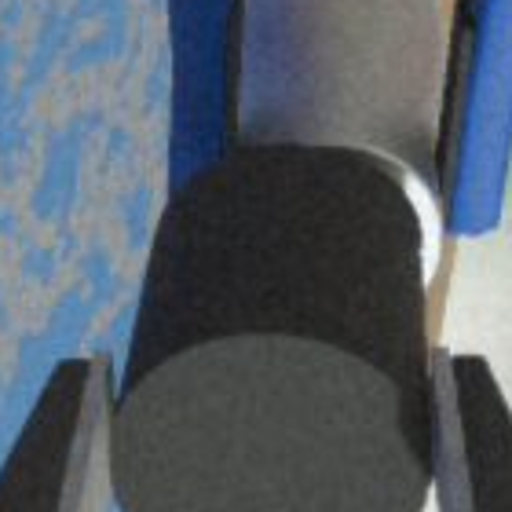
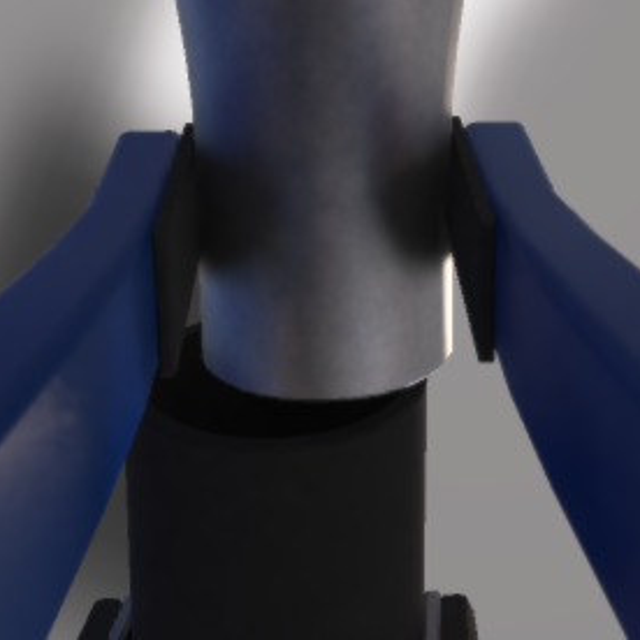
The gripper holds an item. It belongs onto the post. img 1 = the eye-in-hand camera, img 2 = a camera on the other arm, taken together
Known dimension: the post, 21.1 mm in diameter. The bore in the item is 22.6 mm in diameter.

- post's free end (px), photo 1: (334, 241)
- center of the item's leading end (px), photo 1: (287, 262)
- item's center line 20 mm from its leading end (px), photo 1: (276, 384)
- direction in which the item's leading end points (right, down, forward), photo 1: [0.04, -0.49, 0.87]
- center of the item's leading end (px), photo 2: (277, 371)
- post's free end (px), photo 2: (328, 349)
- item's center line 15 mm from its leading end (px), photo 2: (278, 526)
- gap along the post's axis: 2.4 mm
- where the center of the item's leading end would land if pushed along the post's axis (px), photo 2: (276, 345)
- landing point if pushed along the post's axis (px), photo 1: (287, 250)
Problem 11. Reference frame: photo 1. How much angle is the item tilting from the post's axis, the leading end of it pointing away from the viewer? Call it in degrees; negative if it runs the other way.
-3.0
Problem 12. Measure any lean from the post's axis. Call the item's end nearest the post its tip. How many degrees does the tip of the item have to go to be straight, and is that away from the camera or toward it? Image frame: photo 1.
3.0°, away from the camera
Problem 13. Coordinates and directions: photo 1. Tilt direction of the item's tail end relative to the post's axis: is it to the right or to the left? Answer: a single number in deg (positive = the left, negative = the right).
1.1
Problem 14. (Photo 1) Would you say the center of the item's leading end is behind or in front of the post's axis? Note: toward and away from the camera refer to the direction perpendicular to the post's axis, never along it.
behind
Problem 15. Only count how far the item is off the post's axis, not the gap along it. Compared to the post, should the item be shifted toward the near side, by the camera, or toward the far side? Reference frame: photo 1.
Toward the near side, 1.1 mm.
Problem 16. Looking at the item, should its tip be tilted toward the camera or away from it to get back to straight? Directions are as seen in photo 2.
away
